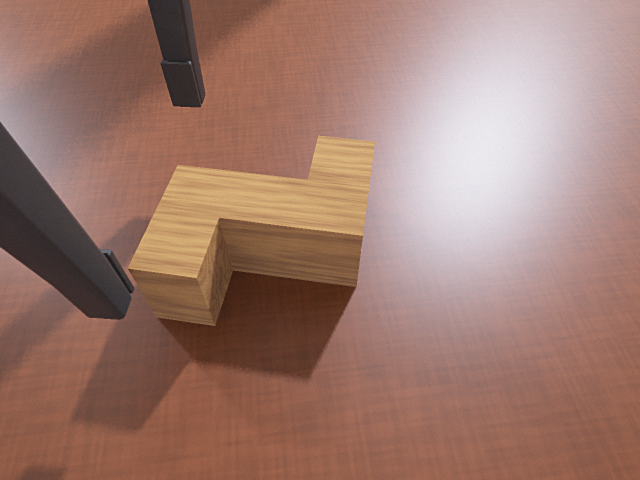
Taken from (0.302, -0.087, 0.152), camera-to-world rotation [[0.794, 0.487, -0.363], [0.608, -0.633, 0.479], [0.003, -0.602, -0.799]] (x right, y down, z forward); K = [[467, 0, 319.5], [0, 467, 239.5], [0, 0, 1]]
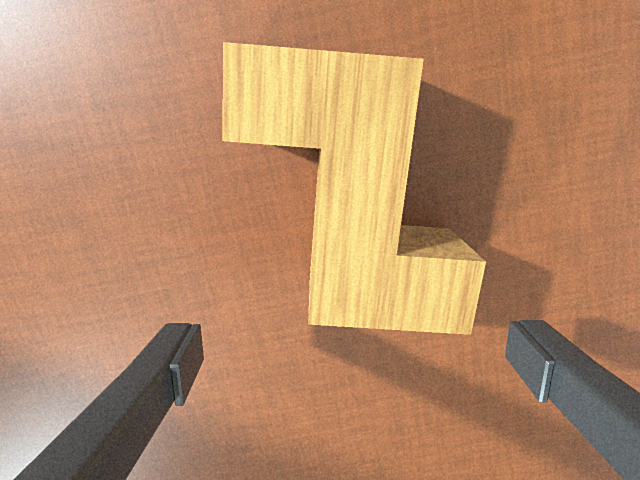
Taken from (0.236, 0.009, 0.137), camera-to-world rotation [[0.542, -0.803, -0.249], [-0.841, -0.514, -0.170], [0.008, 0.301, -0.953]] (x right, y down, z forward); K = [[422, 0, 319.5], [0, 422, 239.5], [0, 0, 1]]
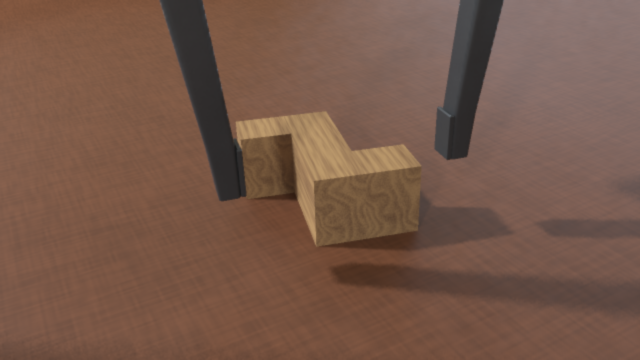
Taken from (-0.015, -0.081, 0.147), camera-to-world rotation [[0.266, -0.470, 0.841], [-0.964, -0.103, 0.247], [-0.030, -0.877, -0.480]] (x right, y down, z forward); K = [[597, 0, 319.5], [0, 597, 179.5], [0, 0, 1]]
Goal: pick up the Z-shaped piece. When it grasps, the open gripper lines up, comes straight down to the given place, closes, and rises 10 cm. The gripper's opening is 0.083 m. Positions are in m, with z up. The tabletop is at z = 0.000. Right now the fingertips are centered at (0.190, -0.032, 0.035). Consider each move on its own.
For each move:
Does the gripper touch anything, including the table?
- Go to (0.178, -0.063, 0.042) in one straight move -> No.
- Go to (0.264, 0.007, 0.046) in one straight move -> No.
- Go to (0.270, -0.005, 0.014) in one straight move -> Yes.
